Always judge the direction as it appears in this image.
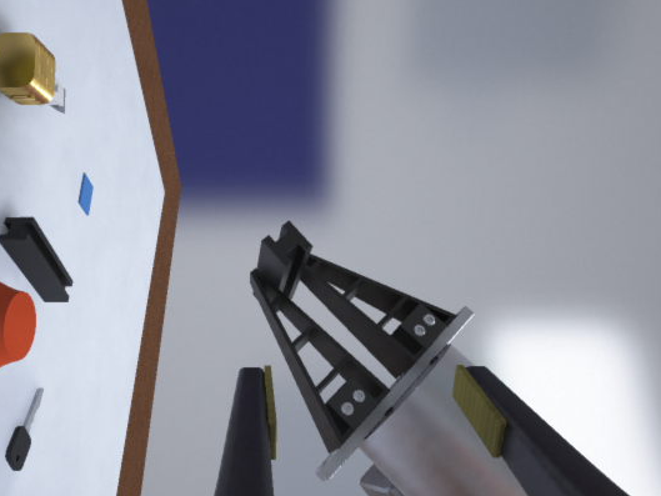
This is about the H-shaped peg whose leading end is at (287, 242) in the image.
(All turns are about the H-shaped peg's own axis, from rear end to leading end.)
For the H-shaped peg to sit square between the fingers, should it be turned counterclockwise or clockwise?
counterclockwise
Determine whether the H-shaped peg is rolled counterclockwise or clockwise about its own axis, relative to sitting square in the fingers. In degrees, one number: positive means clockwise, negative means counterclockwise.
4
